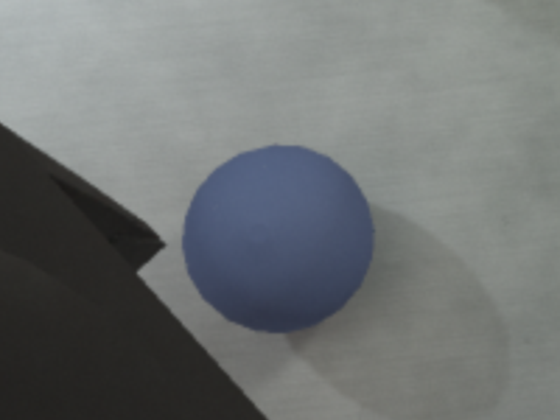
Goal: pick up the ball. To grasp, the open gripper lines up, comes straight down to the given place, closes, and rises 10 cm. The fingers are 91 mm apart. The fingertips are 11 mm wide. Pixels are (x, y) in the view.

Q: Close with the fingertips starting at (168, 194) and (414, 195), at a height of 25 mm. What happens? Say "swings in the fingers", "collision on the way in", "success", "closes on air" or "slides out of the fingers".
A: success
